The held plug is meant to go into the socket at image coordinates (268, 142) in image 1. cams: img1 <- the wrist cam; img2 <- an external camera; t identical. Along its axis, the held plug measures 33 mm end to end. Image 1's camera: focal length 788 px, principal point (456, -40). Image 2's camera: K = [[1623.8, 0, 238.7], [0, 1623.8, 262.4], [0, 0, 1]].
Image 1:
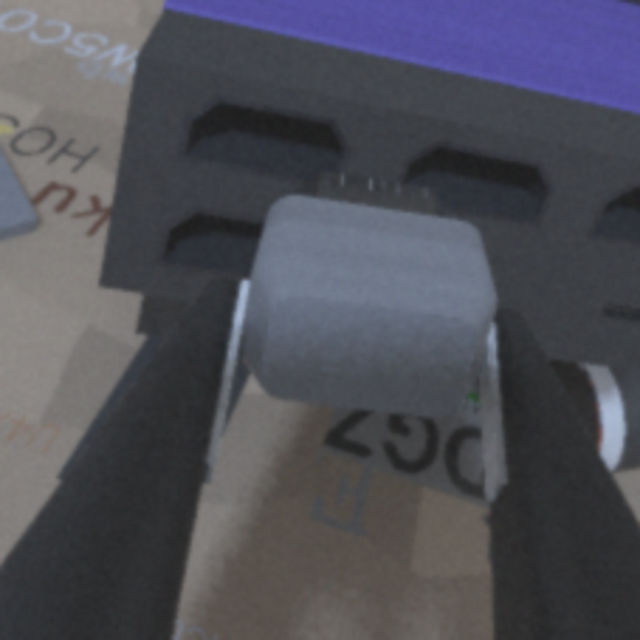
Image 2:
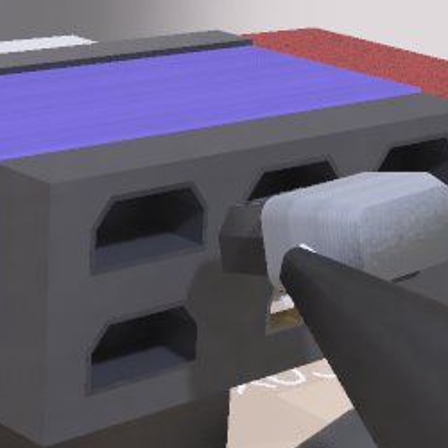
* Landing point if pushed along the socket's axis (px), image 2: (222, 210)
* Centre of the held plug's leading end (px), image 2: (269, 227)
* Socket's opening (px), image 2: (151, 225)
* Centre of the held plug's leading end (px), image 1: (370, 211)

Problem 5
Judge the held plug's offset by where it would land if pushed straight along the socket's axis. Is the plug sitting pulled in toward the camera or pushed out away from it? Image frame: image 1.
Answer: Pushed out away from the camera, 1.9 mm.

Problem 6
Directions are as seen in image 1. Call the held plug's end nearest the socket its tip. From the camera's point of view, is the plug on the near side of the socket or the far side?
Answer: The far side.
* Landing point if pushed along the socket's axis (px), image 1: (372, 162)
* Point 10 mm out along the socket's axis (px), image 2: (190, 240)
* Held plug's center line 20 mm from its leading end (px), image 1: (369, 288)

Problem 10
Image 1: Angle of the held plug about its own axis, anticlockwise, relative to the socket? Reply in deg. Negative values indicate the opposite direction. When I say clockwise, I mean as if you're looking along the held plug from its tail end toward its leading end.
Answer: +3

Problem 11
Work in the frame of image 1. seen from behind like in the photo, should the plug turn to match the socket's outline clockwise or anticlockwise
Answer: clockwise

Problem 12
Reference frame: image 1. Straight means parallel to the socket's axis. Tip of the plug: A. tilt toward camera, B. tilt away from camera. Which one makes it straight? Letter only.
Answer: A

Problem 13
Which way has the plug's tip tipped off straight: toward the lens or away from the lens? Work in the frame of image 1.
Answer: Away from the lens, by 13°.
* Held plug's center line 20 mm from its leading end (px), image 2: (351, 230)
